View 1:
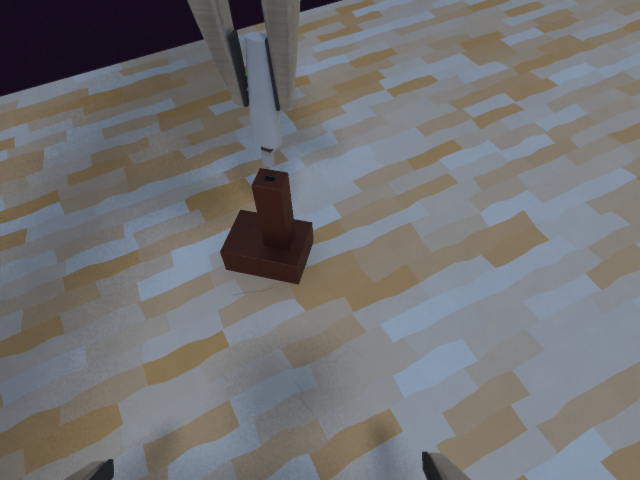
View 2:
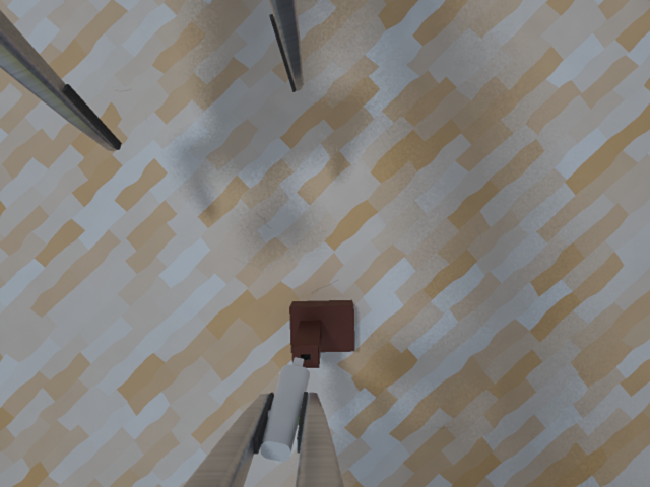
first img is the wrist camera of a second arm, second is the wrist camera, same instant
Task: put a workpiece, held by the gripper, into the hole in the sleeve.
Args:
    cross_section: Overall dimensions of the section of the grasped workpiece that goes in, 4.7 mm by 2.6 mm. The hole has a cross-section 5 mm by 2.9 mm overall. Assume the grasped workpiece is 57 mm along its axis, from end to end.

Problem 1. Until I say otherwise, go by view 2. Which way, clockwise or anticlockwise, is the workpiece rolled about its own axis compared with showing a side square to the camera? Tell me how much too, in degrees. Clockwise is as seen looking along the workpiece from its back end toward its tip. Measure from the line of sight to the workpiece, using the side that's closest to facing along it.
Can't tell exactly from this view: probably between 2 degrees clockwise and 26 degrees anticlockwise. A closer look or another angle would help.
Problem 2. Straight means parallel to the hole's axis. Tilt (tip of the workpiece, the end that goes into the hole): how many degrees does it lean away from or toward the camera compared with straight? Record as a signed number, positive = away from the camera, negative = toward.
-5°
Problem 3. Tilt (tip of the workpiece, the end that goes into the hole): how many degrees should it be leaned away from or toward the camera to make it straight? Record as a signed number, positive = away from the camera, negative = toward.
5°
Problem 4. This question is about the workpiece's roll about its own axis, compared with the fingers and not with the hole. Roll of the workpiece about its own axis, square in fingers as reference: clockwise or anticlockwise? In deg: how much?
Hard to tell from this view: probably between 33 degrees clockwise and 5 degrees clockwise. I'd look again from closer, or from another side.
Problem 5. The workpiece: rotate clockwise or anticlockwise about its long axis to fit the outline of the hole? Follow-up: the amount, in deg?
Hard to tell from this view: probably between 11 degrees clockwise and 17 degrees anticlockwise. A closer look or another angle would help.
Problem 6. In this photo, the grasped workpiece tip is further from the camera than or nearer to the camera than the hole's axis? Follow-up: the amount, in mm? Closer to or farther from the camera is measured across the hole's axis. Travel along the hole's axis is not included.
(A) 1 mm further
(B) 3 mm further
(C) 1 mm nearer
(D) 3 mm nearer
D
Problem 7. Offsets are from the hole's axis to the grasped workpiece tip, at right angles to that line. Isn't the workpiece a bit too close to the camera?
Yes
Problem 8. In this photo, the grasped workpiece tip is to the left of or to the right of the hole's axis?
left
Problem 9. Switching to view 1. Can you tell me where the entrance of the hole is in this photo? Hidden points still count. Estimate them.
(269, 178)
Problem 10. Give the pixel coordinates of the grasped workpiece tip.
(268, 164)
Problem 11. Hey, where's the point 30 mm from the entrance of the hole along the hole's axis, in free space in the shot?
(261, 127)
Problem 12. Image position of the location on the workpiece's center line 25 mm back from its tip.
(264, 115)
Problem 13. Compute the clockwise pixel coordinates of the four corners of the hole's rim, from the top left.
(265, 175), (275, 177), (273, 181), (263, 179)
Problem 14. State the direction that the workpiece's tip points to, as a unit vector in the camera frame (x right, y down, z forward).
[-0.02, 0.67, 0.74]
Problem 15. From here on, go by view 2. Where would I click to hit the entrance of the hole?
(305, 357)
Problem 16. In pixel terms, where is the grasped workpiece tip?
(298, 360)
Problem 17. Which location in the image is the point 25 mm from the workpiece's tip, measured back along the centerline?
(291, 390)
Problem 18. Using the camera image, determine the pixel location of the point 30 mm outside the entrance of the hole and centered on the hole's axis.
(300, 385)
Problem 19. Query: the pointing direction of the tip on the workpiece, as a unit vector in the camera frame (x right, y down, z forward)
[0.05, -0.13, 0.99]
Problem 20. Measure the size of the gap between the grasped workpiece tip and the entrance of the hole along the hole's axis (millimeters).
12
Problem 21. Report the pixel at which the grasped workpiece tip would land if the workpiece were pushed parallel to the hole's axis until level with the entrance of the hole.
(301, 350)
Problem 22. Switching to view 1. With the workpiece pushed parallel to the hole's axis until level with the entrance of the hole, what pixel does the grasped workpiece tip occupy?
(271, 184)
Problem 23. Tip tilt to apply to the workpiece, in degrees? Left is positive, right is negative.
-4°
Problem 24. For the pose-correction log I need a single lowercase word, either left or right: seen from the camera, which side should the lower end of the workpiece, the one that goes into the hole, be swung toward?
right
